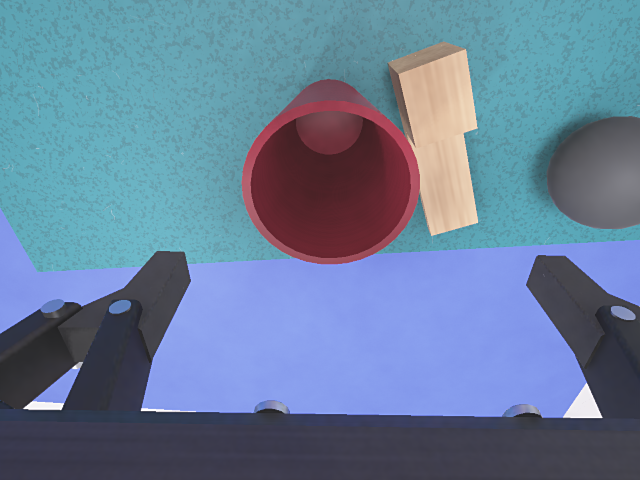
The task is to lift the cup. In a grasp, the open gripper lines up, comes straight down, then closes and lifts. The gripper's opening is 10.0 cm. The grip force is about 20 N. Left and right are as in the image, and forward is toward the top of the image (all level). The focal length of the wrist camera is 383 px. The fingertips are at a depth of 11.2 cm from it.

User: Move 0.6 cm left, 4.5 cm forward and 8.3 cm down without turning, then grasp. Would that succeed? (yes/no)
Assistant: no

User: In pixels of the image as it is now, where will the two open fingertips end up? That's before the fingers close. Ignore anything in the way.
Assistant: (215, 60) and (457, 62)
